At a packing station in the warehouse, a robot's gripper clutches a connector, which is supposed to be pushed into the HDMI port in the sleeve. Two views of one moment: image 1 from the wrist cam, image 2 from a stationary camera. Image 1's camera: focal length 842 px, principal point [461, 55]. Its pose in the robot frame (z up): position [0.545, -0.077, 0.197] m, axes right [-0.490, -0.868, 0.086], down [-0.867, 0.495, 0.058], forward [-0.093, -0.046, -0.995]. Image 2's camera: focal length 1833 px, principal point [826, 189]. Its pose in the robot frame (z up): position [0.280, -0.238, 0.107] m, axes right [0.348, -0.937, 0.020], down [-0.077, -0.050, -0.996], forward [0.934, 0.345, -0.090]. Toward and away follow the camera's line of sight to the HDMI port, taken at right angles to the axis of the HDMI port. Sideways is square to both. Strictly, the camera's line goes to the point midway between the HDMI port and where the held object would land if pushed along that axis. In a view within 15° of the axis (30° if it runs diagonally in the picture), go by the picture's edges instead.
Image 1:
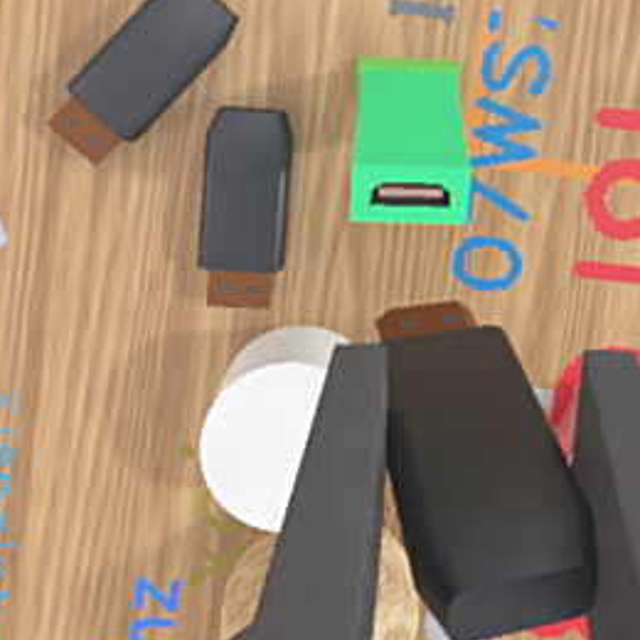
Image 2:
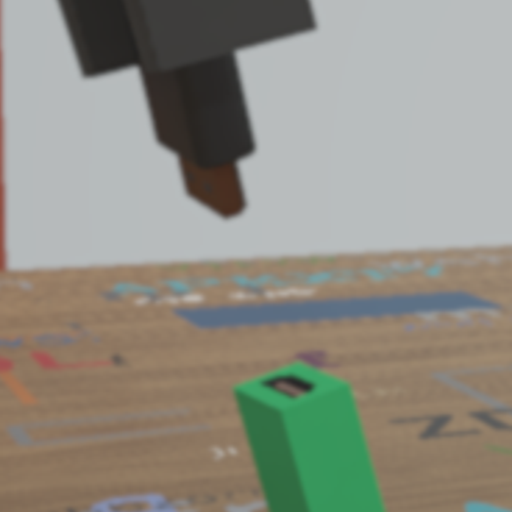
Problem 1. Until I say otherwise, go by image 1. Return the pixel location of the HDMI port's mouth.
[410, 194]
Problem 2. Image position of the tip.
[422, 316]
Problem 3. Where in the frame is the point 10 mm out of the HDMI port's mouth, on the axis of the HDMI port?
[411, 223]
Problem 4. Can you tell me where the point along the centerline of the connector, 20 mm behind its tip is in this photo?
[458, 416]
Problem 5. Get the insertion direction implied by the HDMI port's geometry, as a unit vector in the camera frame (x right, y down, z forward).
[-0.07, -0.32, 0.95]
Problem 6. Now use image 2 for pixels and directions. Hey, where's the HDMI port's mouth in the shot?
[290, 385]
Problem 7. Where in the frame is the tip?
[219, 203]
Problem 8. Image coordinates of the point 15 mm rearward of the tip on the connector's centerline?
[197, 110]
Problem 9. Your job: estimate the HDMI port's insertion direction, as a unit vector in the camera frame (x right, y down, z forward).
[0.19, 0.95, 0.25]
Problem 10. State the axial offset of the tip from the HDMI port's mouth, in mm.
30.9
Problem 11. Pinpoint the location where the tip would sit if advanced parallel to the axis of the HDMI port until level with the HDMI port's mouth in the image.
[274, 394]
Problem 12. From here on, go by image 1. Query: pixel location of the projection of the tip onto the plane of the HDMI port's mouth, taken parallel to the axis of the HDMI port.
[418, 210]
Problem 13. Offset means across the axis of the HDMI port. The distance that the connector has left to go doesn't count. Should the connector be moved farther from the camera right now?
No
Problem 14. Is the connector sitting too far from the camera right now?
Yes
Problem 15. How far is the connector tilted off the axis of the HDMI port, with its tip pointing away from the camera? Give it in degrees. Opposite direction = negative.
-2
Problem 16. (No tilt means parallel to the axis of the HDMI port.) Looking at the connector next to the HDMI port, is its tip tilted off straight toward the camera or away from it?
Its tip is tilted off toward the camera.
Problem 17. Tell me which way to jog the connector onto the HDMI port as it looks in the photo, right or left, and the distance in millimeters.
Left, 1.3 millimeters
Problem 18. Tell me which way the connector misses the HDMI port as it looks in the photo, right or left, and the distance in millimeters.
Right, 1.3 millimeters
